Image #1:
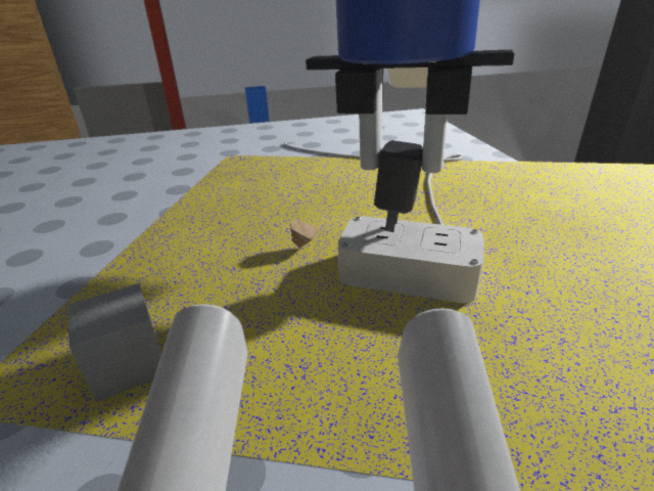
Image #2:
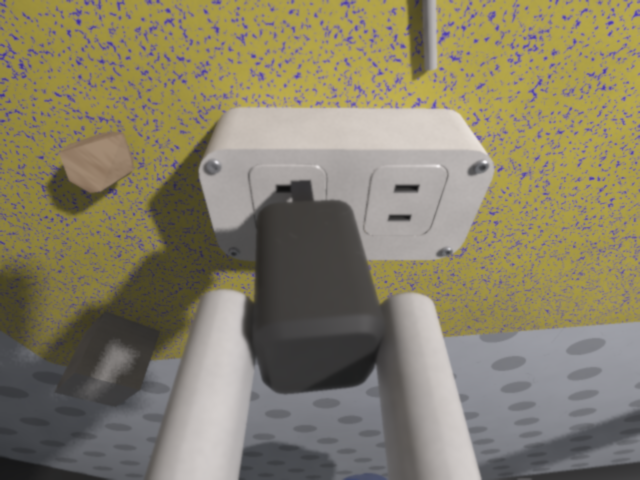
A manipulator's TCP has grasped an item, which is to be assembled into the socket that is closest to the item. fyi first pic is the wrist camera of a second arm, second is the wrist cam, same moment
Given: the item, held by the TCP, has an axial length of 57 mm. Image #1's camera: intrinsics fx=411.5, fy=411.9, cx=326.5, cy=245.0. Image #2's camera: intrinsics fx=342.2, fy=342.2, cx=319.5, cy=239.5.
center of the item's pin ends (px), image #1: [390, 227]
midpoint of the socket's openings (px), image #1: [383, 232]
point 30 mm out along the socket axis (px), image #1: [385, 192]
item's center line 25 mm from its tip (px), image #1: [396, 194]
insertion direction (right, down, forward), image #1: [0.03, 0.85, 0.52]
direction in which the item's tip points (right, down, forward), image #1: [-0.05, 0.85, 0.53]
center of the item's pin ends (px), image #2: [301, 198]
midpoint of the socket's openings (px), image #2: [289, 204]
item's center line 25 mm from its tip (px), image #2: [307, 254]
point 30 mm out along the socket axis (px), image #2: [284, 273]
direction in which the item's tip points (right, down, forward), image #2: [-0.11, -0.69, 0.71]
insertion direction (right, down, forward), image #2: [-0.02, -0.71, 0.71]
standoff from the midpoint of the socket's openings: 2 mm
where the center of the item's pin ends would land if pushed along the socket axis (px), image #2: [301, 193]
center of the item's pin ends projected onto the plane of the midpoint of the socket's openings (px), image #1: [390, 230]
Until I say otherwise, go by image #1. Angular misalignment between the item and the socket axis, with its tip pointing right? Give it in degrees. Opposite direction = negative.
-5
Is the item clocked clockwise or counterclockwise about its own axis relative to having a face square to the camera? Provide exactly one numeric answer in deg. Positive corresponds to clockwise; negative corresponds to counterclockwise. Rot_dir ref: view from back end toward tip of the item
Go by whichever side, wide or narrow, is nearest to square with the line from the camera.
5
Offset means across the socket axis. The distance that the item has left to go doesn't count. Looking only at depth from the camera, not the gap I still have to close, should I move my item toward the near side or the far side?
Toward the near side.
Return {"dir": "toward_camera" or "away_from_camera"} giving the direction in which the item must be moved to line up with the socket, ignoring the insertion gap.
{"dir": "toward_camera"}
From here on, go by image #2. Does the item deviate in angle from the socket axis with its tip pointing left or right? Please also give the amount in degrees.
5 degrees left
